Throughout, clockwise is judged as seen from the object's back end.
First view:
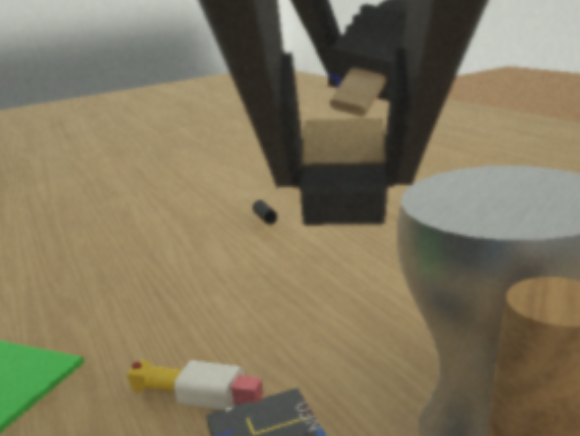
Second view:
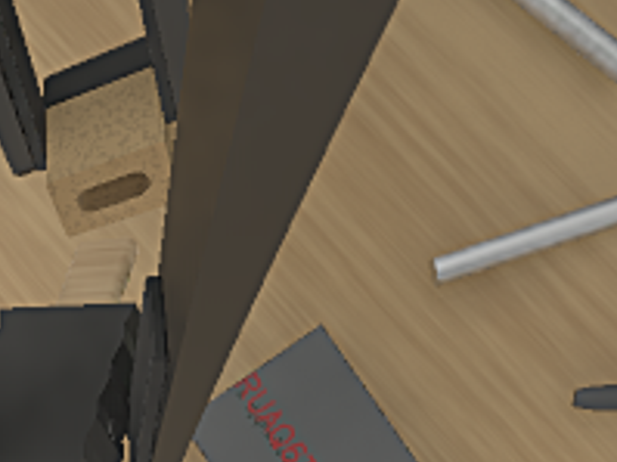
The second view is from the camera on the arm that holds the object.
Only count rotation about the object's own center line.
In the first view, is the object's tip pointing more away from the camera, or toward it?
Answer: toward
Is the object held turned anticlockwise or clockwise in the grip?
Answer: anticlockwise
